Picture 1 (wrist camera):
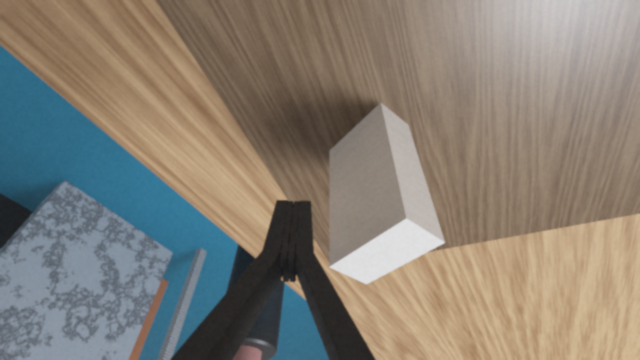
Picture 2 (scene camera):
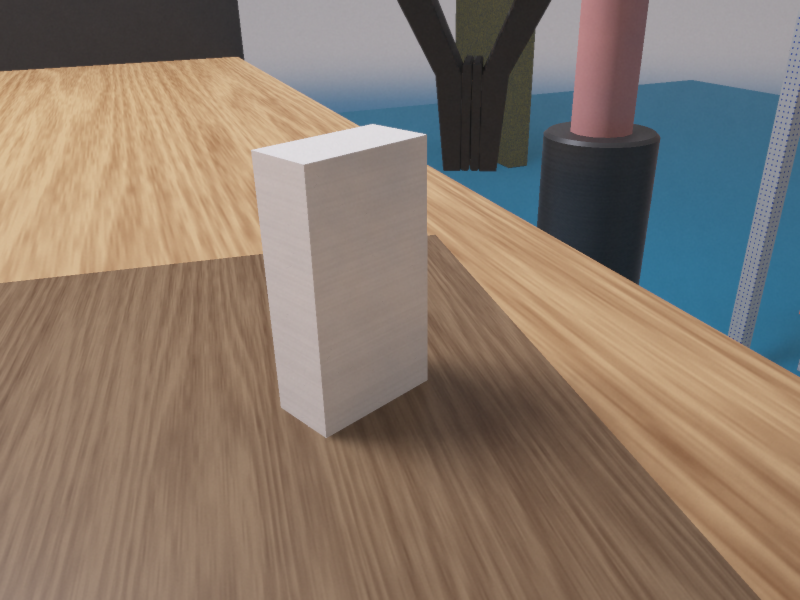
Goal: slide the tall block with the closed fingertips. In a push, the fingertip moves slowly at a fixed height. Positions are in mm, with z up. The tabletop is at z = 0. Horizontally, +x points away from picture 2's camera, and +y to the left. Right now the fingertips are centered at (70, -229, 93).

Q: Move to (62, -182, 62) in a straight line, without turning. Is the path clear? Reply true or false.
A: true

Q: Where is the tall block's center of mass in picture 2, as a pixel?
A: (349, 278)
